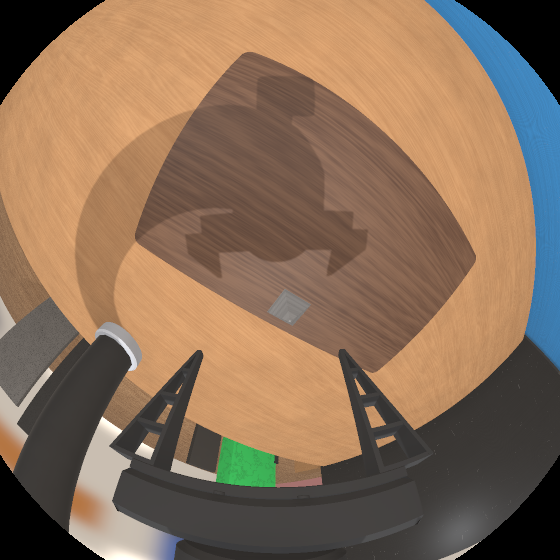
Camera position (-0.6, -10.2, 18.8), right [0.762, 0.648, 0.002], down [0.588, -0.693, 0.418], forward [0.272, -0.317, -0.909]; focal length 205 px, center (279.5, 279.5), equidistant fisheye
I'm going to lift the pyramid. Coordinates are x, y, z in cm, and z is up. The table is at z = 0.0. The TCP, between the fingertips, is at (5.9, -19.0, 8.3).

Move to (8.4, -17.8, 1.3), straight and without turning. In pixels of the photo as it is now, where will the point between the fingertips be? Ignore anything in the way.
(298, 311)

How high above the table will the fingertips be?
1.3 cm

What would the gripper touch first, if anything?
Nothing

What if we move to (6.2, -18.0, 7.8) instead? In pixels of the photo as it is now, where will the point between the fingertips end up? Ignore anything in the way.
(281, 345)

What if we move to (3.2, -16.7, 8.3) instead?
(257, 317)

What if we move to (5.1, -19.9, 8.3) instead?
(253, 356)
